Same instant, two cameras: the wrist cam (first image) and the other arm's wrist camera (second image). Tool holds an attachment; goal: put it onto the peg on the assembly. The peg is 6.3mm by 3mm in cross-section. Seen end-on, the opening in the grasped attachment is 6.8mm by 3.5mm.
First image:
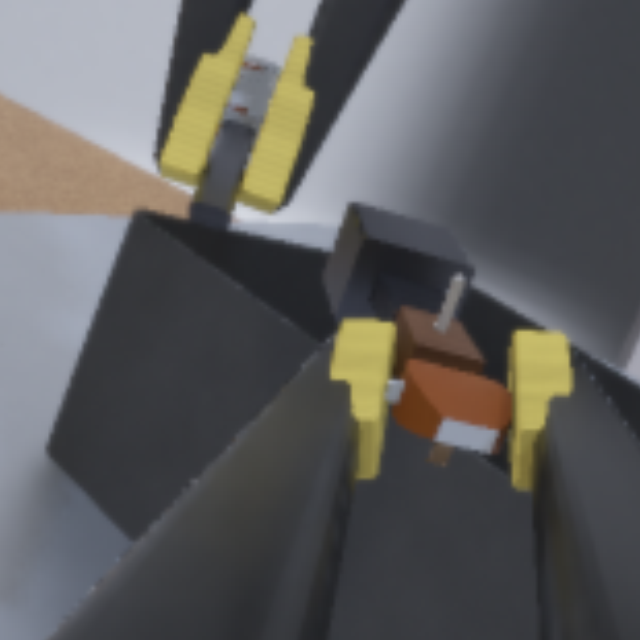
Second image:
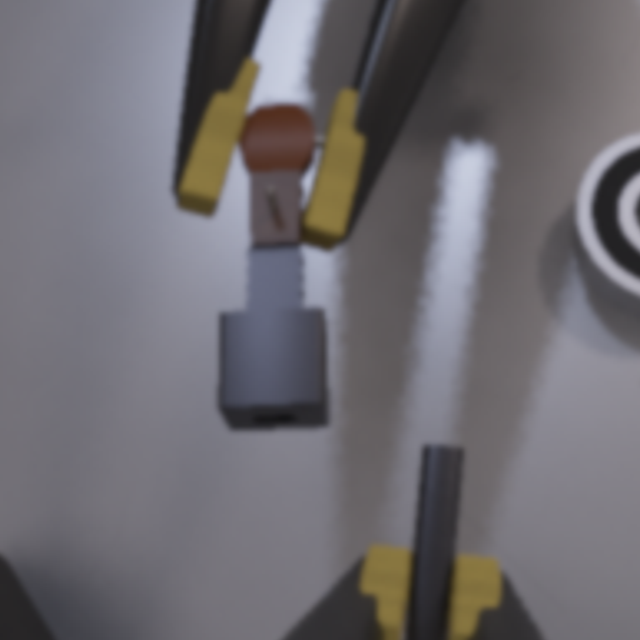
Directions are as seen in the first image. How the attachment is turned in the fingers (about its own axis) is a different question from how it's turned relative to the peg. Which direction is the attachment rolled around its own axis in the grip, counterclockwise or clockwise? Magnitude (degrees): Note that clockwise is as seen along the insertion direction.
Clockwise, 17°
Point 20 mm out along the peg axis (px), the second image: [455, 322]
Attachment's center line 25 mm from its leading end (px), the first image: [419, 327]
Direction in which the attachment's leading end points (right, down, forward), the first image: [-0.22, -0.36, 0.91]
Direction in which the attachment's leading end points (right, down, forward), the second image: [0.05, 0.98, -0.20]
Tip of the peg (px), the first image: [209, 215]
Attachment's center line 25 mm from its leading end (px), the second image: [275, 262]
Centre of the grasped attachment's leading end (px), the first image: [387, 254]
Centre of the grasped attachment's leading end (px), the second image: [275, 419]
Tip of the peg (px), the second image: [443, 447]
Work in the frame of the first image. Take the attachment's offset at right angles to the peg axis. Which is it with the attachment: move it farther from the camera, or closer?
Move it closer to the camera, 2.0 mm.
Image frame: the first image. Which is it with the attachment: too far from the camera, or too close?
Too far from the camera, 2.0 mm.
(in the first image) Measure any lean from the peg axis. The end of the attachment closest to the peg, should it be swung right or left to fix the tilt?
It should be swung right.
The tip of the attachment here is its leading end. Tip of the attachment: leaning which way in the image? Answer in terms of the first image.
Left
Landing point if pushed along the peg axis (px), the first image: [387, 252]
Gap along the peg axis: 1.1 mm
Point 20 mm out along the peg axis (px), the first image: [193, 263]
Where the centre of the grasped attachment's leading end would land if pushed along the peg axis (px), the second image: [274, 426]
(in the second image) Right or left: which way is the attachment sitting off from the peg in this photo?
left
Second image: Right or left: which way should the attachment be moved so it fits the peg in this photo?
right
